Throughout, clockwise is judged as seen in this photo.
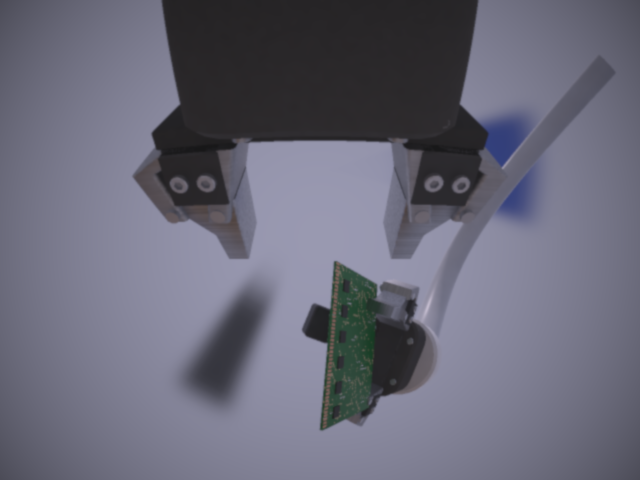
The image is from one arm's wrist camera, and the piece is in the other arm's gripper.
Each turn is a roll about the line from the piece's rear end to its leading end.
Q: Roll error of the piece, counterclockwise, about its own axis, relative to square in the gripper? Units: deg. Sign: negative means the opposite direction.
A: 18
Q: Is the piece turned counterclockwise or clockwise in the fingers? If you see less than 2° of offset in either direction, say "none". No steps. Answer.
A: counterclockwise
